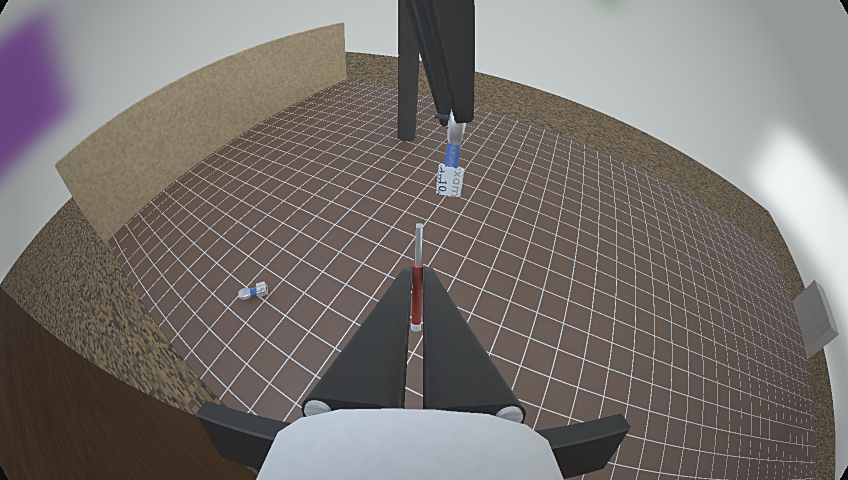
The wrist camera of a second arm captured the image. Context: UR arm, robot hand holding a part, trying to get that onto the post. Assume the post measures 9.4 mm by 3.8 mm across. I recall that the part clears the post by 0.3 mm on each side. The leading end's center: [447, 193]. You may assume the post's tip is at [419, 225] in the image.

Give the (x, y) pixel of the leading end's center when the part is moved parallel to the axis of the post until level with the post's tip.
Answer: [445, 223]
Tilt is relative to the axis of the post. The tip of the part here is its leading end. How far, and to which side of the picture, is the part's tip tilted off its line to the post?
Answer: 4° to the left
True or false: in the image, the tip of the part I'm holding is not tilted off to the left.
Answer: False
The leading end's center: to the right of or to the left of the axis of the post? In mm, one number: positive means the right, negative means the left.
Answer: 15
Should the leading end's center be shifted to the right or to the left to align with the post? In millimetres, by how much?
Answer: left, 15 mm
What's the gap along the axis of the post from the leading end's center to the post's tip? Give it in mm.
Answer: 18 mm
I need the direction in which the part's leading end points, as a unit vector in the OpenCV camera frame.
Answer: [-0.11, 0.94, 0.32]
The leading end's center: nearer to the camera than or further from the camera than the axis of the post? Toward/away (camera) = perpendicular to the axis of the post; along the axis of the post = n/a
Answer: further
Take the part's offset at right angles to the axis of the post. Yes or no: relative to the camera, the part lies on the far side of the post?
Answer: Yes
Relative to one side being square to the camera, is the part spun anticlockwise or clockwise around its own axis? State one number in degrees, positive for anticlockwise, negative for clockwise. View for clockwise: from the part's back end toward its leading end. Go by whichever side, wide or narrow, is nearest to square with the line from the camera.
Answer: 4
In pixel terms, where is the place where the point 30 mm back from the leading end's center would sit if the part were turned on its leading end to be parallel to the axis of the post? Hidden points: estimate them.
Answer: [450, 139]
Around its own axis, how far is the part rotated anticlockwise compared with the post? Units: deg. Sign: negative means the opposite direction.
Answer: -1
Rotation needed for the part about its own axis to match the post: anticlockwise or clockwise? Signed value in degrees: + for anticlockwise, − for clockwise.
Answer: 1
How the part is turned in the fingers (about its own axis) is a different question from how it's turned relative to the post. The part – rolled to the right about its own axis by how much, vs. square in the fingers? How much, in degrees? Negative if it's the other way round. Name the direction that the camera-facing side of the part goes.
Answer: -15
